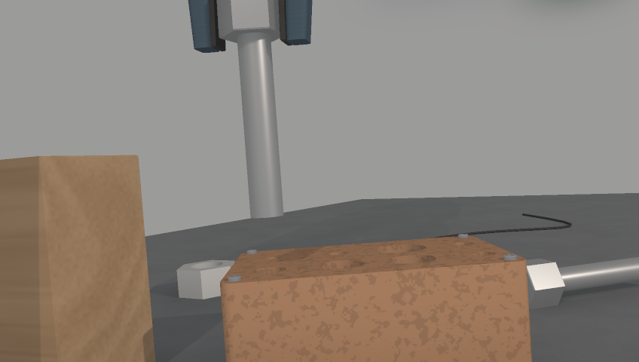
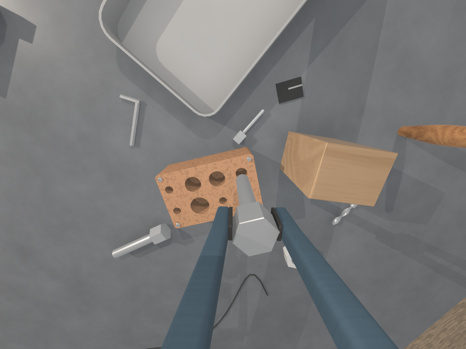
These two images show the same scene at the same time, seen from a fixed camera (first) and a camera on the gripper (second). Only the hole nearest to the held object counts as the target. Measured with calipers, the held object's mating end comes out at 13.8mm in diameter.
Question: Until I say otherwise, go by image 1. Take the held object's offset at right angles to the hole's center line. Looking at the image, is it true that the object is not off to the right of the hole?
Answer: No
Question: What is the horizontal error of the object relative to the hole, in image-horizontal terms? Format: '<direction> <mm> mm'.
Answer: right 0.8 mm
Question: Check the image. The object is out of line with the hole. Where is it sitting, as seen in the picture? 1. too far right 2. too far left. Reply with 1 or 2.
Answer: 1
